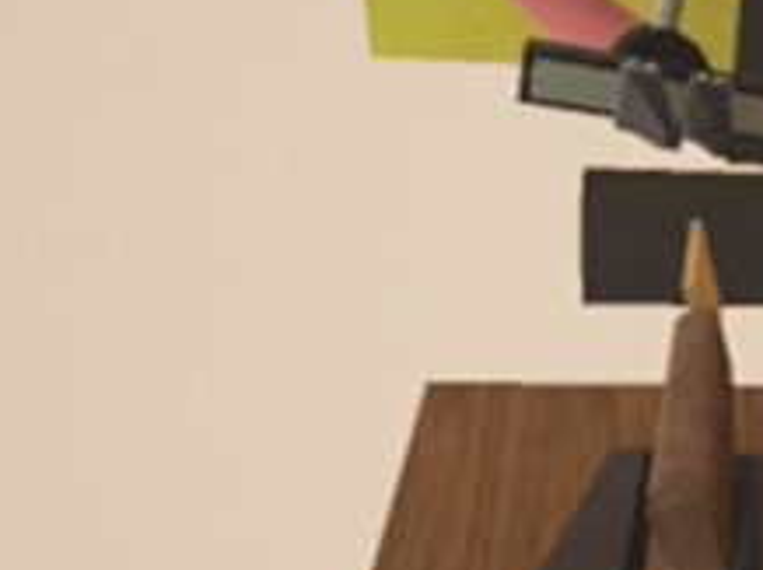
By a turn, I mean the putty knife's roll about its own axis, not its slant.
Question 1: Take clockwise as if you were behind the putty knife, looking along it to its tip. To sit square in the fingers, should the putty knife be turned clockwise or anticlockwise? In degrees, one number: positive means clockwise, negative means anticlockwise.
16
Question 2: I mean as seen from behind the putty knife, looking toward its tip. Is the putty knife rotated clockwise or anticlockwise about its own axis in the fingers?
Anticlockwise
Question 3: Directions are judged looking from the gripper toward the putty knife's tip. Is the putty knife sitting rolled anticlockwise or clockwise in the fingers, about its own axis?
Anticlockwise
